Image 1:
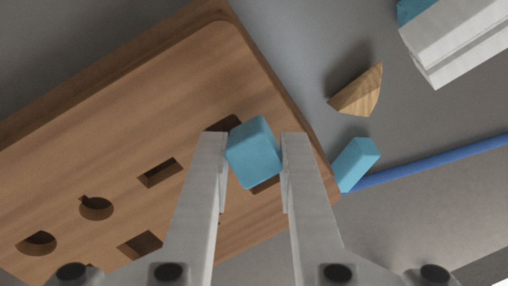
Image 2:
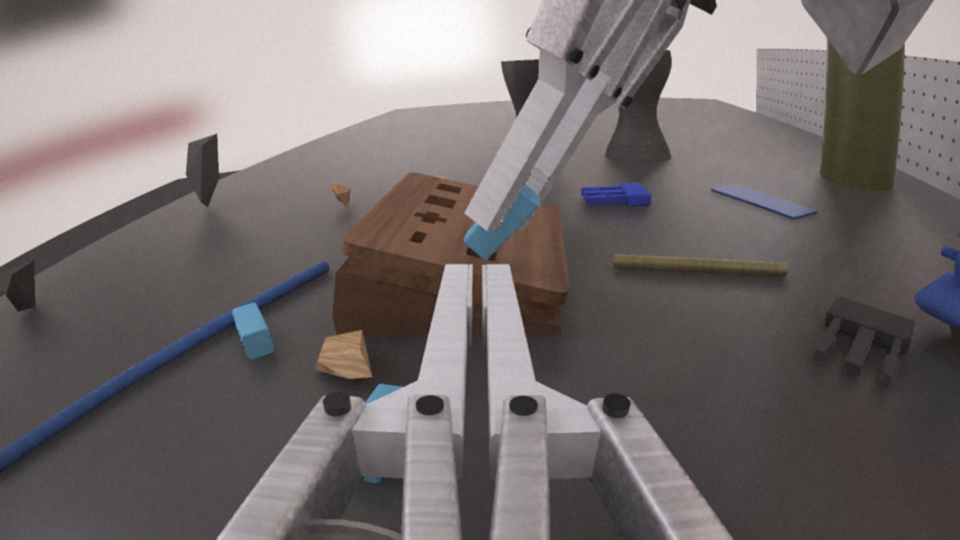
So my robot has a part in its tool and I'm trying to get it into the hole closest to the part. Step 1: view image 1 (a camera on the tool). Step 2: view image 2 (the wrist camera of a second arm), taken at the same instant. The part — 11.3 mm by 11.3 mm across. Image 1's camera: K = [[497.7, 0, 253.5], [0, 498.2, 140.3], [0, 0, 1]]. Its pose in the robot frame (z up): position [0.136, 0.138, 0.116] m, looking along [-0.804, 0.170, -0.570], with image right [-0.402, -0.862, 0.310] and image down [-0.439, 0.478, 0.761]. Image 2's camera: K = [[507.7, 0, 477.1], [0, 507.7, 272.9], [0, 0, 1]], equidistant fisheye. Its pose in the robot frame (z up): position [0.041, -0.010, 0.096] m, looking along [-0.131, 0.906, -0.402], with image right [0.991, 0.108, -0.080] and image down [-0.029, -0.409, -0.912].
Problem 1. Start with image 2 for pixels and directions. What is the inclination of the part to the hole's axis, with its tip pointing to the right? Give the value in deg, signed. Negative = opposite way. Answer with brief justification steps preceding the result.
Tip at (476, 245)
20 mm back along its center line: (512, 208)
If it were straight, that would be at (488, 194)
The difference has a component of 26.7 px to the right
At about 2.84 px/mm, that's 26.7 / 2.84 = 9.4 mm
Its tail end leans asin(9.4 / 20) = 28° that way, so its tip points to the left
Answer: -28

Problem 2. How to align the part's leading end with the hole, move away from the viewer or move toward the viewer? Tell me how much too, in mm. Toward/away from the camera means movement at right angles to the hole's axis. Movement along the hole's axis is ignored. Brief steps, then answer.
Image 2: tip at (476, 245), hole at (482, 251)
Image 1: tip at (253, 138), hole at (227, 135)
Let g be the gap along the axis, d the offset away from image 2's camera, and s the offset to the right in image 2
s ≈ -2.4 mm
In image 2 it looks 1.7 mm out along the axis: 0.92 g + 0.38 d = 1.7
In image 1 it looks 7.4 mm across the axis (right is positive): -0.93 d - 0.36 s = 7.4
Solving: g = 4.8 mm, d = -7.0 mm
Answer: 7.0 mm away

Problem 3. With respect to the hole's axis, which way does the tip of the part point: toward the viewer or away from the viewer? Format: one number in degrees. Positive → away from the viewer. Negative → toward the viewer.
5

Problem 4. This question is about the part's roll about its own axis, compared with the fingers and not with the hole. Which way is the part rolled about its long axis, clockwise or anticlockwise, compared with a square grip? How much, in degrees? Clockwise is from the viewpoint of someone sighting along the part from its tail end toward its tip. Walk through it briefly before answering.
Across its tip, its midline runs from (465, 236) to (487, 254)
Square in the fingers, that would run from (468, 235) to (484, 256)
So it's rolled about 29° anticlockwise
Answer: 29° anticlockwise

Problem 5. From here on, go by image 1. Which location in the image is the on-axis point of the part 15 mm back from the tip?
(253, 149)

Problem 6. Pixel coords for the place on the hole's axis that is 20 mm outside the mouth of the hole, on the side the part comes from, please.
(238, 179)

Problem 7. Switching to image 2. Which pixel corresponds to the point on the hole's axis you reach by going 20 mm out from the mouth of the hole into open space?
(493, 203)

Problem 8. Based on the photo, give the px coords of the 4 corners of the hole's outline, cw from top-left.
(469, 243), (497, 249), (495, 261), (465, 254)

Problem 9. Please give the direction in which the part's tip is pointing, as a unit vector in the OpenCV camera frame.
[-0.63, 0.64, 0.44]

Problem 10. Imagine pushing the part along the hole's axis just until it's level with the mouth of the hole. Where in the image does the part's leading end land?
(474, 257)

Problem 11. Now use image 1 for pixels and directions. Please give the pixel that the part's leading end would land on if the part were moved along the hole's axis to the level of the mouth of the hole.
(251, 129)
